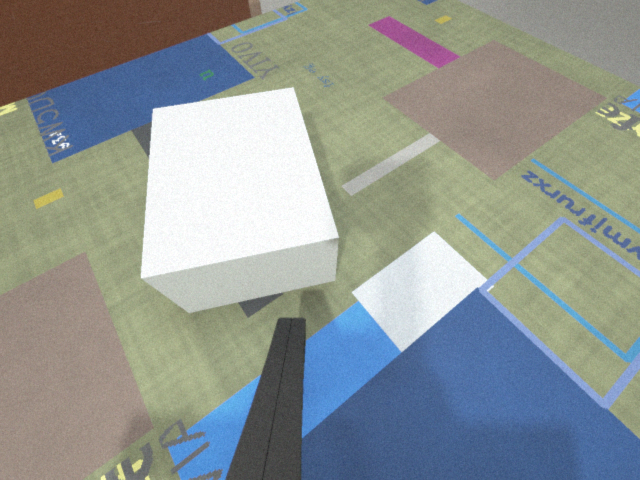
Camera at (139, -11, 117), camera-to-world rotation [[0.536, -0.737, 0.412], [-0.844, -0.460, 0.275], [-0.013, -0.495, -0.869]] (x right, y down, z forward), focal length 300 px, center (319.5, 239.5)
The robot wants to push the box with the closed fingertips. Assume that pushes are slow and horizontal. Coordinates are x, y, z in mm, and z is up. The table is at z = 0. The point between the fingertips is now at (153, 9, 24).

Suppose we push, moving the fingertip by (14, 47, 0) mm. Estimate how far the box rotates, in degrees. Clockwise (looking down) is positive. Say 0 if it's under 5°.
19

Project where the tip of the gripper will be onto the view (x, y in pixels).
(208, 224)

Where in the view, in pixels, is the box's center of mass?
(243, 194)

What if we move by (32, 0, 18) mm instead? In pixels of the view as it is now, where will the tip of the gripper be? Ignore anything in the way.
(348, 218)

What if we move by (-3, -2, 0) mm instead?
(292, 337)

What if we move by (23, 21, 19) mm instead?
(272, 208)

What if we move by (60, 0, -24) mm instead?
(372, 226)
